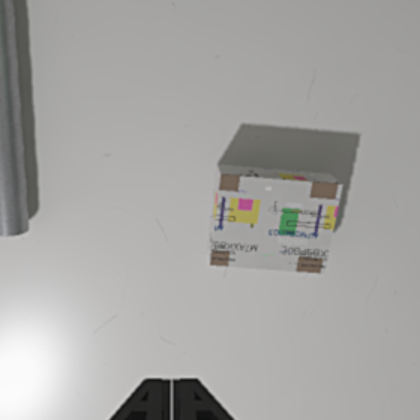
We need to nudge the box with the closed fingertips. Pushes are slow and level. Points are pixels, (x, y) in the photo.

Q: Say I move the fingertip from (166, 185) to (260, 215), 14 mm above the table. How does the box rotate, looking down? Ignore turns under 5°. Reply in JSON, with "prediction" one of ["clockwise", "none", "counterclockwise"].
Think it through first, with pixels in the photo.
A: In the photo, it goes mostly right.
The center of mass is at (270, 218).
The push's line passes through the center of mass.
Pushing right, through the center of mass, slides it with almost no turn.
Answer: {"prediction": "none"}
